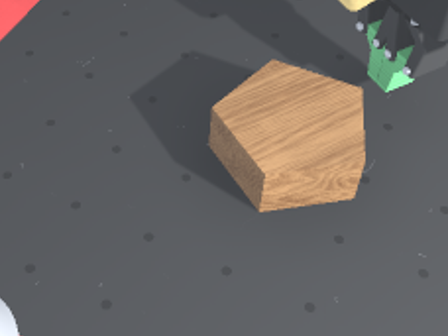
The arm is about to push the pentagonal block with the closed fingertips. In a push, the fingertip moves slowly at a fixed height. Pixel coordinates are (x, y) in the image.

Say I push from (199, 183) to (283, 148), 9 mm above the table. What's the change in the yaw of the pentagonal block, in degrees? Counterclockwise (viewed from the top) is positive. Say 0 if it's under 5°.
0
